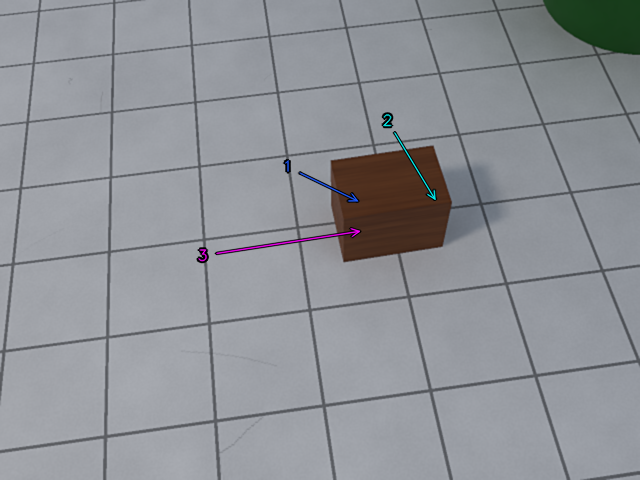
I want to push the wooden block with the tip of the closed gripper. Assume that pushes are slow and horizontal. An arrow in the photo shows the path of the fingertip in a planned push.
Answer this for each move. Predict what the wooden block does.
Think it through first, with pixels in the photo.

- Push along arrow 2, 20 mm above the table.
Center of mass: (387, 204)
Path: (394, 132) to (434, 199)
Looking along the push, its line passes 16 mm left of the center of mass.
Pushing on the left turns it clockwise.
Answer: It slides, and turns clockwise by about 55° (seen from above).
